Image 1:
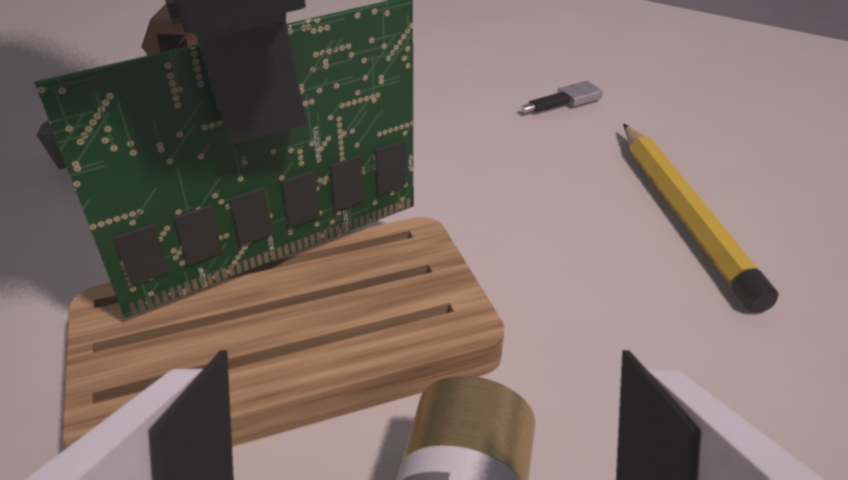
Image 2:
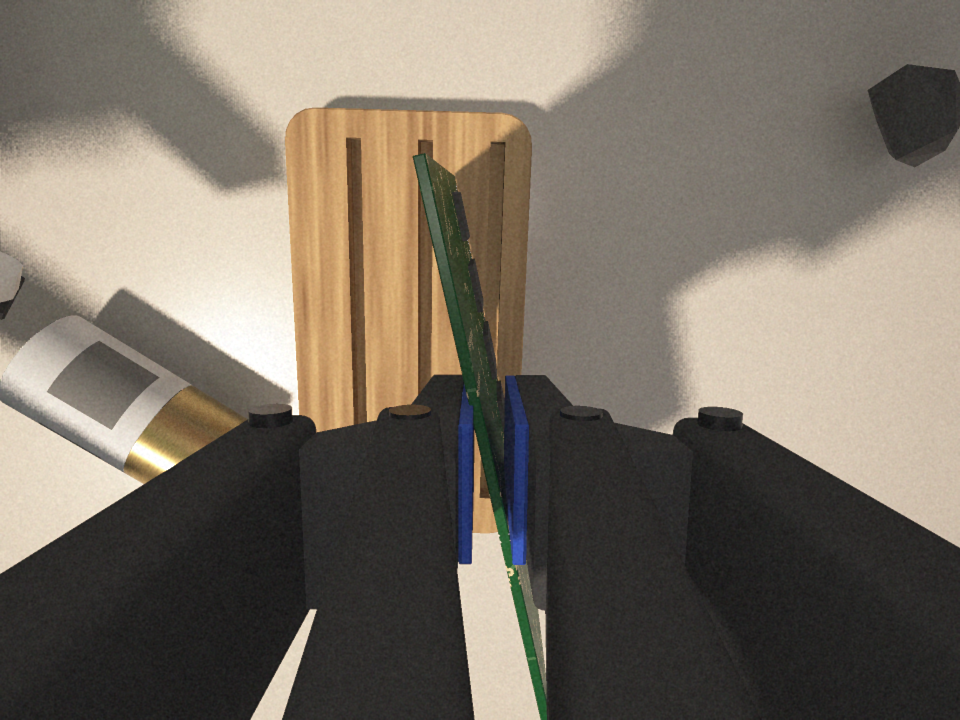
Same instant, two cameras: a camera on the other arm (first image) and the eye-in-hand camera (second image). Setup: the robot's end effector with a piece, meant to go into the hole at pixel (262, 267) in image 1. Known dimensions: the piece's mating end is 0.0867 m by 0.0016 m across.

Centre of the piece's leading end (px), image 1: (281, 255)
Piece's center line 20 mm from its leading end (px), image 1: (272, 197)
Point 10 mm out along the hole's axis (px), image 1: (257, 239)
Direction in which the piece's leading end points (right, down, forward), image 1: [-0.01, 0.77, 0.64]
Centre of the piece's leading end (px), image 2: (490, 359)
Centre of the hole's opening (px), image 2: (491, 333)
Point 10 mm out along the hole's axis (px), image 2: (491, 342)
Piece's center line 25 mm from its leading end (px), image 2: (490, 390)
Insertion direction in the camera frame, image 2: [0.01, -0.25, 0.97]
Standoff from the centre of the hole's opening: 2.6 mm
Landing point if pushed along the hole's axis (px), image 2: (490, 356)
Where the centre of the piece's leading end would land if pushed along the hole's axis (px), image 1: (283, 262)
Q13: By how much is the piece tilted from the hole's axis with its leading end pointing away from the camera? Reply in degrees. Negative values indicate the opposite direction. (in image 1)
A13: 0.4
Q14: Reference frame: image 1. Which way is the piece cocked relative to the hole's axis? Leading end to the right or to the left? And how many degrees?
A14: 0.0°
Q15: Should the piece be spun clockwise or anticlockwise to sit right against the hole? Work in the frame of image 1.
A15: clockwise
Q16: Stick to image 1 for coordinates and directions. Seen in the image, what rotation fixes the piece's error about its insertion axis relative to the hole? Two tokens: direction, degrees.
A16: clockwise 13.5
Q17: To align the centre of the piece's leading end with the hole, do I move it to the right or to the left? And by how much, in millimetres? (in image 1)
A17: 5.8 mm left
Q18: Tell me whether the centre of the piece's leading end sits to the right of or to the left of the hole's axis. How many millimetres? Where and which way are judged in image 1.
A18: 5.8 mm right
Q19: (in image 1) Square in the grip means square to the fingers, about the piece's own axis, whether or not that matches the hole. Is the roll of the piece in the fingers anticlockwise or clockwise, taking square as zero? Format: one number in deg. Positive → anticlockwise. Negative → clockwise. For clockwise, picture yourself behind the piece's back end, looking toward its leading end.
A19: 12.3
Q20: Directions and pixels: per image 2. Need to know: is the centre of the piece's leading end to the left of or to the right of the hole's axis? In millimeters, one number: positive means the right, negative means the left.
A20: -0.3
